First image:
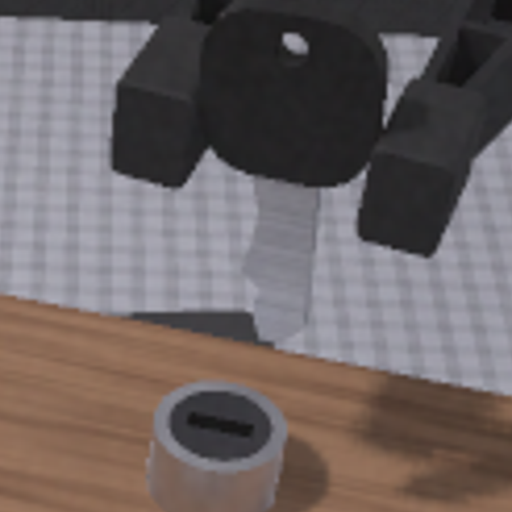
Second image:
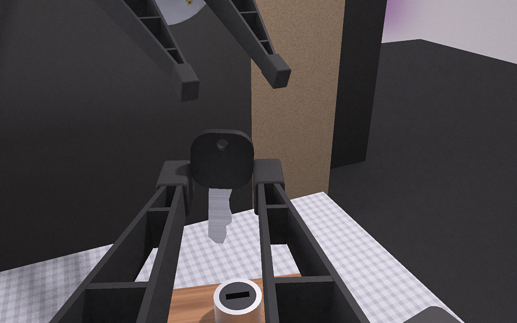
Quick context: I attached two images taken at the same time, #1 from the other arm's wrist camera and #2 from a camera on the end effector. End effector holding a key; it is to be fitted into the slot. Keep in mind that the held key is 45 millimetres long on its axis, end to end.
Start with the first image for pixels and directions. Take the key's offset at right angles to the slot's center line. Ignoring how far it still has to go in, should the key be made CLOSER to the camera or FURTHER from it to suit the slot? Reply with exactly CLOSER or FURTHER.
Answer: FURTHER
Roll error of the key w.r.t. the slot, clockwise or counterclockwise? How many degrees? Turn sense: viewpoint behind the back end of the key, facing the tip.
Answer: 7° clockwise
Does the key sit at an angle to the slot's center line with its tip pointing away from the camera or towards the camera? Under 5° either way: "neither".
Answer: neither
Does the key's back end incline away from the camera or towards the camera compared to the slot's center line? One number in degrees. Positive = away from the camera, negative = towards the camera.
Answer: 0
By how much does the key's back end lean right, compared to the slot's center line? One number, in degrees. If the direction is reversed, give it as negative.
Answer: -4
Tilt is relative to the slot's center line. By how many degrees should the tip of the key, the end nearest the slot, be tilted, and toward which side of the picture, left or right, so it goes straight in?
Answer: 4° to the left
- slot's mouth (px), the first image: (220, 425)
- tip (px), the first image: (271, 336)
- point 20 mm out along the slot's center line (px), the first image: (237, 313)
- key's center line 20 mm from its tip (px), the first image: (282, 204)
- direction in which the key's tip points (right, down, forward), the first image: [0.04, 0.67, 0.74]
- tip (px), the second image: (219, 241)
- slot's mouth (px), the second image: (237, 295)
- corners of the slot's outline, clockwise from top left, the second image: (225, 294), (248, 291), (250, 296), (226, 299)
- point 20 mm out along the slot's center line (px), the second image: (236, 256)
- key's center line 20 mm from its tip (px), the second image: (221, 196)
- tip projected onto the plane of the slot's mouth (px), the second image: (222, 285)
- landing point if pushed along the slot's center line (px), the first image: (249, 463)
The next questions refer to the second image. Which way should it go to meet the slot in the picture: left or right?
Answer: Right
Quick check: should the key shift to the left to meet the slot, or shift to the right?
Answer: It should shift to the right.
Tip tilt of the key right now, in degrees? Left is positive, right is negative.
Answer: +4°
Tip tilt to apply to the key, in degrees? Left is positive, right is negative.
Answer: -4°
